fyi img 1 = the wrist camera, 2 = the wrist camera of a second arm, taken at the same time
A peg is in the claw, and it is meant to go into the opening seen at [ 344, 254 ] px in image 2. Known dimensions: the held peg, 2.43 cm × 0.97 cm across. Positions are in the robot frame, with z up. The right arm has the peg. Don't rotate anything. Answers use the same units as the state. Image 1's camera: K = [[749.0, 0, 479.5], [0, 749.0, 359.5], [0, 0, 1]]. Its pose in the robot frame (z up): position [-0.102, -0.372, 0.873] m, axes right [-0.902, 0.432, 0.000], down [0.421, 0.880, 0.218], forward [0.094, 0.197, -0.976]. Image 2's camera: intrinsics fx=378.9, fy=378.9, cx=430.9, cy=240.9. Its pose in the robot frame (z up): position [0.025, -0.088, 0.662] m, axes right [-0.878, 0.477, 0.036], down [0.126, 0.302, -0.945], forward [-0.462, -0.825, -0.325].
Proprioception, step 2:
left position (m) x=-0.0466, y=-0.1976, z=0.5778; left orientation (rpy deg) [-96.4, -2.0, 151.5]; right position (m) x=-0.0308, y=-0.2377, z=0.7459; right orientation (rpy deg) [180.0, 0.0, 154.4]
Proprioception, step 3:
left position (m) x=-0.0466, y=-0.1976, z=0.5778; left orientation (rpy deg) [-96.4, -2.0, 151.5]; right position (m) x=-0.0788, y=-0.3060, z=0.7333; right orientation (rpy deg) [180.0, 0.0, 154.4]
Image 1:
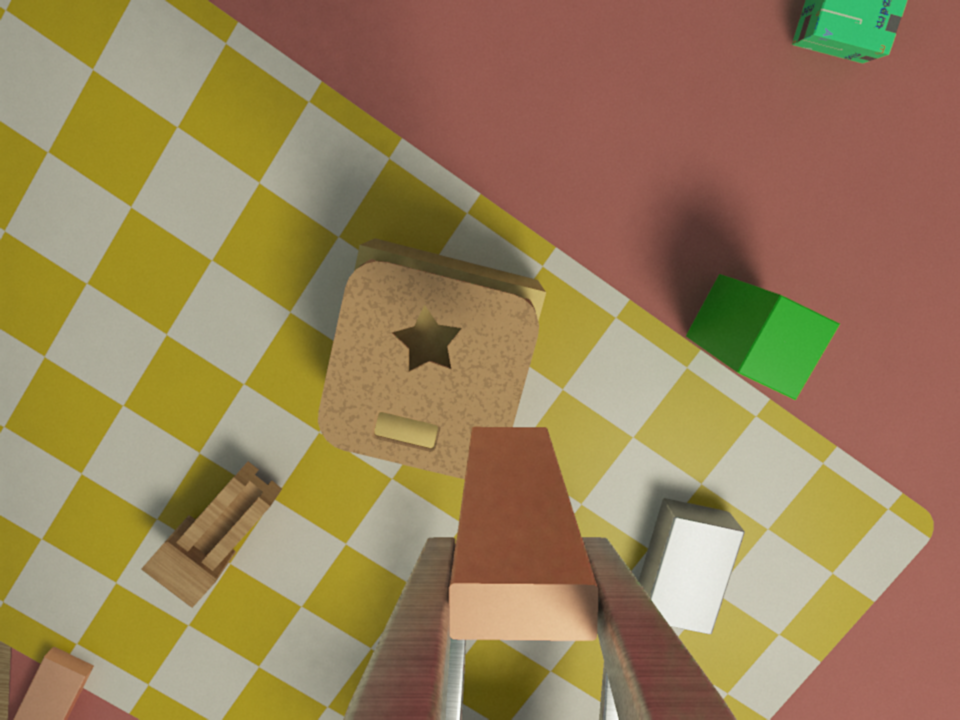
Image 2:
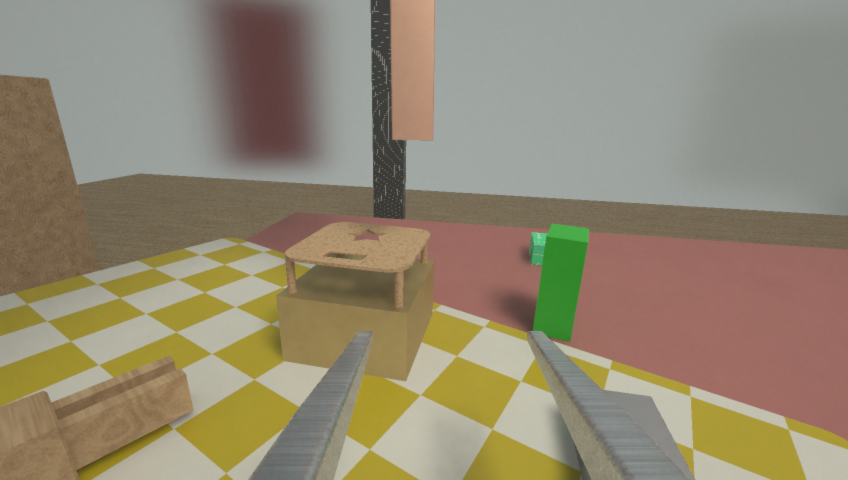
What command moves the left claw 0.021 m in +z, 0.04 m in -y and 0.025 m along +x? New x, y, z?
x=-0.0216, y=-0.2376, z=0.5988
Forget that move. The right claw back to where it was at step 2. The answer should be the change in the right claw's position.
x=0.0480, y=0.0683, z=0.0126
